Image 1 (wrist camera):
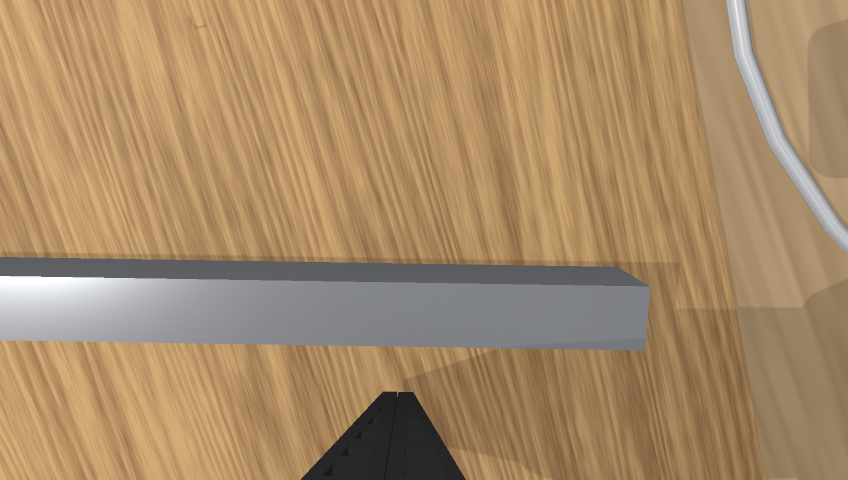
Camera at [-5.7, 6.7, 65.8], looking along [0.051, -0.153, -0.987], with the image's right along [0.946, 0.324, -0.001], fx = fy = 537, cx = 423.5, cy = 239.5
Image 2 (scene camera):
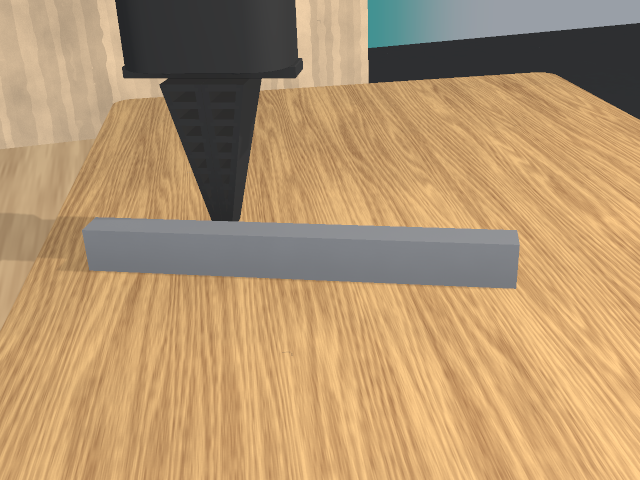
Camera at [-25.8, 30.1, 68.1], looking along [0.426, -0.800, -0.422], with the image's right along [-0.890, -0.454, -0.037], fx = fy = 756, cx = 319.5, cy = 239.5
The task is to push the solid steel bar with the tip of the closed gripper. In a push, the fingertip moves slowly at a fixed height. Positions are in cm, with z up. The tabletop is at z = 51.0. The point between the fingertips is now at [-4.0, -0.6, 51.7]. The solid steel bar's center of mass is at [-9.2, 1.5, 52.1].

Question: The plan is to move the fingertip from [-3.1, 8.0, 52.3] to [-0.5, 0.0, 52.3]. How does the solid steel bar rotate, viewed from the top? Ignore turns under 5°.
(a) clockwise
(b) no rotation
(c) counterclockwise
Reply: a
